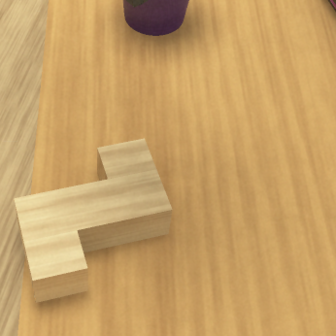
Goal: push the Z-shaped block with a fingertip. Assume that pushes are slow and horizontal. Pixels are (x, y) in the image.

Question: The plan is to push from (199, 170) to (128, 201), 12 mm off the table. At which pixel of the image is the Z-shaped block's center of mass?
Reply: (92, 216)

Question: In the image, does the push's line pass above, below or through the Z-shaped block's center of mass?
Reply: Through it

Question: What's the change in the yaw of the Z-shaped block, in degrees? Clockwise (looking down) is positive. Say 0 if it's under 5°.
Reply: 0
